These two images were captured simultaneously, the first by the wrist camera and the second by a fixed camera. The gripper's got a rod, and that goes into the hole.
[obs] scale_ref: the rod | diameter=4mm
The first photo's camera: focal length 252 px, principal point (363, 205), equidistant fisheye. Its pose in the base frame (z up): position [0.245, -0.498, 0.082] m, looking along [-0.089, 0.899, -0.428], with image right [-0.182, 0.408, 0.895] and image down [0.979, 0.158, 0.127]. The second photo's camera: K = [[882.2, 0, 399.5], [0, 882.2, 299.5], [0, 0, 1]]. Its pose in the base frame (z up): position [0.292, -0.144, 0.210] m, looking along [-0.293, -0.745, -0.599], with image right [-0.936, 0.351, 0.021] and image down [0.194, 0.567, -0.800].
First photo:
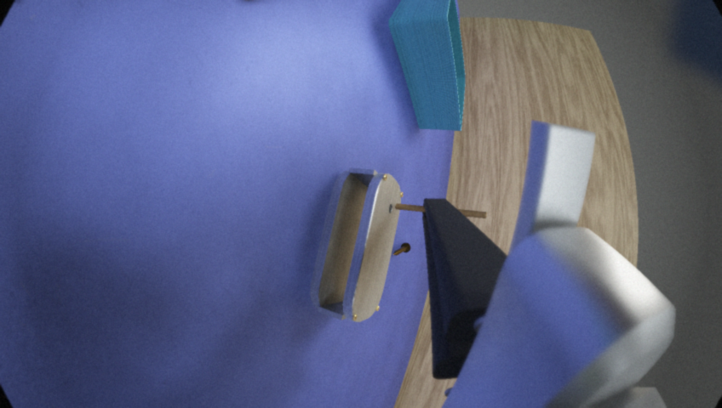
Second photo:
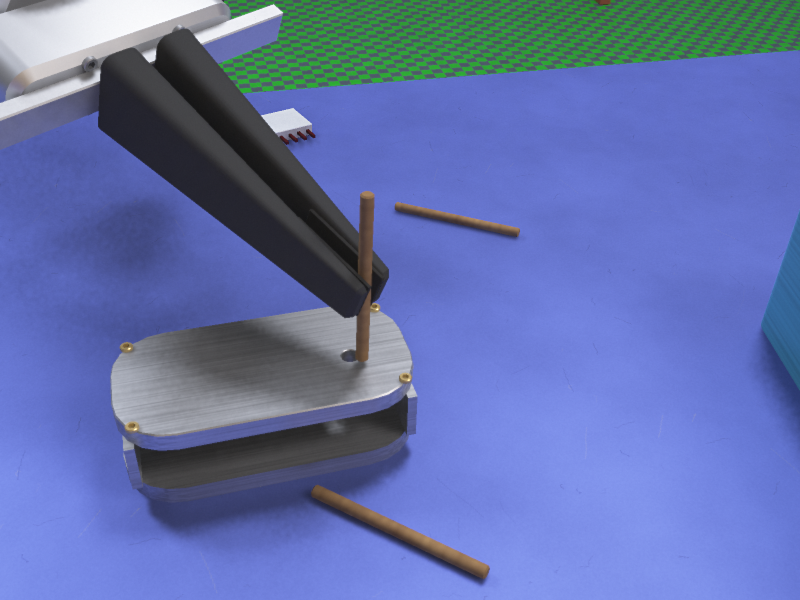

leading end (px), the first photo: (395, 206)
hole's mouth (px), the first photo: (390, 208)
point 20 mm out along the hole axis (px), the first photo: (421, 212)
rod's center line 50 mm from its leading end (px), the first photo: (473, 213)
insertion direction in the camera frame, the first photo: [-0.89, -0.13, 0.43]
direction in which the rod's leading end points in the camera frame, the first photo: [-0.90, -0.09, 0.43]
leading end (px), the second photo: (361, 358)
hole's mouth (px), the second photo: (350, 355)
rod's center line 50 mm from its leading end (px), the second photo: (366, 220)
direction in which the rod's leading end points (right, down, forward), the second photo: [-0.05, 0.81, 0.58]
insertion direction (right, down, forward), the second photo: [-0.02, 0.80, 0.60]
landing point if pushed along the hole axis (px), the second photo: (362, 362)
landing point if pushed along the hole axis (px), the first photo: (393, 205)
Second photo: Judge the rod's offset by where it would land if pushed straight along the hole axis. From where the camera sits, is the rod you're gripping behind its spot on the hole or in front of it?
In front
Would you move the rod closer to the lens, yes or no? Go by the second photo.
No
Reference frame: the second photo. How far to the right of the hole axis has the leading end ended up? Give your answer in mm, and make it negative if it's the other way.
3.7
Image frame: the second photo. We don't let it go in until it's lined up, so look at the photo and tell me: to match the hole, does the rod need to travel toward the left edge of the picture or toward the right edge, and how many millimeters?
Toward the left edge, 3.7 mm
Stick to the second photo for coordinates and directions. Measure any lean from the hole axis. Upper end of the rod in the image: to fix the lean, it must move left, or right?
left
